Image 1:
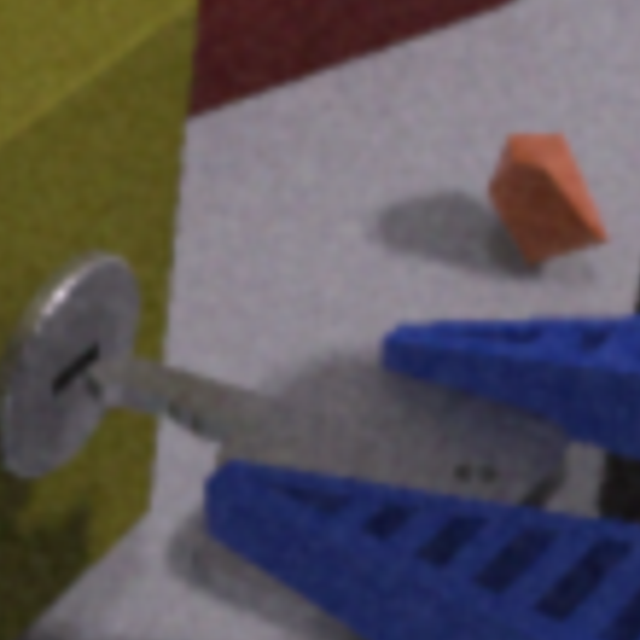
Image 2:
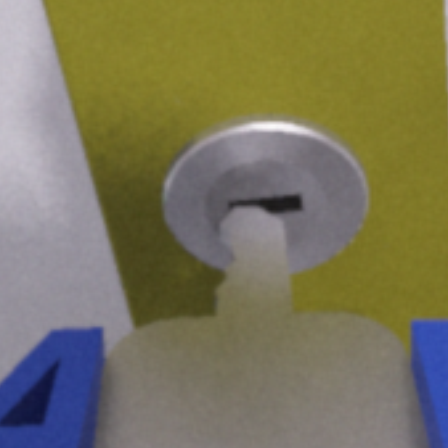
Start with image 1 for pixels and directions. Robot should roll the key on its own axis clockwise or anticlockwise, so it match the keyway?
anticlockwise

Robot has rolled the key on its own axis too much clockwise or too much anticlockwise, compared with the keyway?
clockwise

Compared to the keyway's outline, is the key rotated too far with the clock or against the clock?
with

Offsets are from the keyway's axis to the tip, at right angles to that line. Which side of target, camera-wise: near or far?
Near.

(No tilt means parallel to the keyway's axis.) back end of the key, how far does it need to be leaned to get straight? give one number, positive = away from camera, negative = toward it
+4°

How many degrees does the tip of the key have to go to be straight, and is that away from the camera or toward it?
4°, toward the camera

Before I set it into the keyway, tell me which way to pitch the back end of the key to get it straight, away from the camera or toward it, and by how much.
Away from the camera by 4°

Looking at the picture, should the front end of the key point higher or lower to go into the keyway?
higher

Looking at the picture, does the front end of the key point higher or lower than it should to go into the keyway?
lower
